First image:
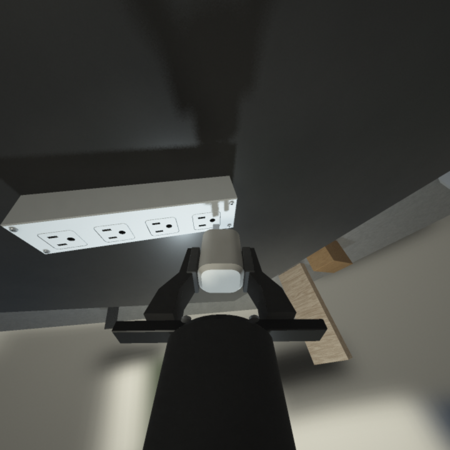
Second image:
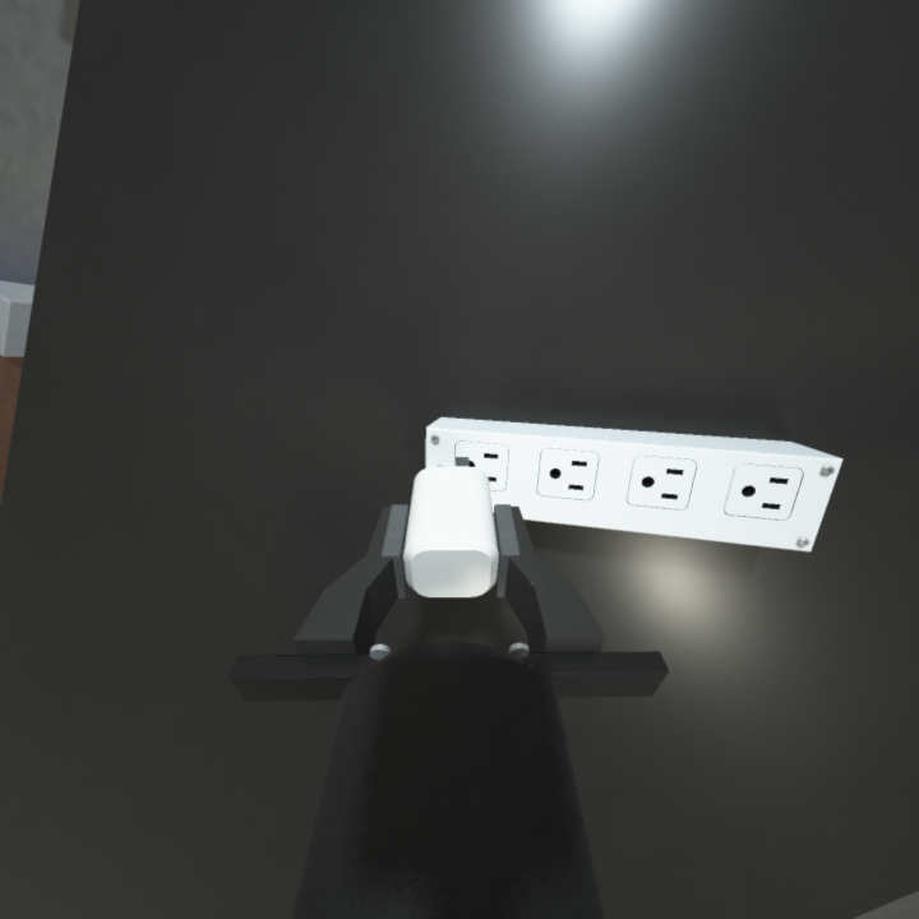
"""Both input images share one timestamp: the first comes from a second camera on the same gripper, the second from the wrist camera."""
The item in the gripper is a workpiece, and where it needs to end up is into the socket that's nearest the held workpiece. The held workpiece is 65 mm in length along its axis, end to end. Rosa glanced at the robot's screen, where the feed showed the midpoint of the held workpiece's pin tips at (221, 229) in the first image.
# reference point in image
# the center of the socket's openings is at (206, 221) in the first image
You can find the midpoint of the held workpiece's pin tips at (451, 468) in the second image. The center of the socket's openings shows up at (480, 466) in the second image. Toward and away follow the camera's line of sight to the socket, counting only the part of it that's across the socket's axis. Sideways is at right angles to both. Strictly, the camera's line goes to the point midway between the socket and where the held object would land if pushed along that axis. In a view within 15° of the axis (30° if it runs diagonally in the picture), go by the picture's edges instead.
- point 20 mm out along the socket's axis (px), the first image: (209, 236)
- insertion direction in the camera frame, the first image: [-0.21, -0.78, 0.59]
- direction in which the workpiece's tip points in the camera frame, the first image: [-0.01, -0.56, 0.83]
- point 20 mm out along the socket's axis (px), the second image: (475, 478)
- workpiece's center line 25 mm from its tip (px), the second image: (451, 501)
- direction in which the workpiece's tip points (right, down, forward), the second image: [-0.01, -0.56, 0.83]
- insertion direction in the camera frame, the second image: [0.18, -0.27, 0.95]
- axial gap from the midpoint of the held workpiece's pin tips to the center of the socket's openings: 12 mm
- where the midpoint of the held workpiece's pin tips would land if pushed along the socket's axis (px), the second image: (456, 461)
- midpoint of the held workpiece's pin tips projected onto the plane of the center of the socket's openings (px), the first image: (219, 220)

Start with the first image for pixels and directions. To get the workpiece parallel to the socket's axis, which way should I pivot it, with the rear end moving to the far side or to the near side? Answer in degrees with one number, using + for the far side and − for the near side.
20

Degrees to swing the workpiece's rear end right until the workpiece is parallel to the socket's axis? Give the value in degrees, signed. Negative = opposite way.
9

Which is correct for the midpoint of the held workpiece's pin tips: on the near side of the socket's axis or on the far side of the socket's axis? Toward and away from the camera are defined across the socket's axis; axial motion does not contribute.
far side

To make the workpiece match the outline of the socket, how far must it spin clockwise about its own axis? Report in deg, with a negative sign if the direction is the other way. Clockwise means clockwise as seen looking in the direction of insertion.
0

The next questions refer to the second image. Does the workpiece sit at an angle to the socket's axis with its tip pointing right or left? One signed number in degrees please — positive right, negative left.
-18
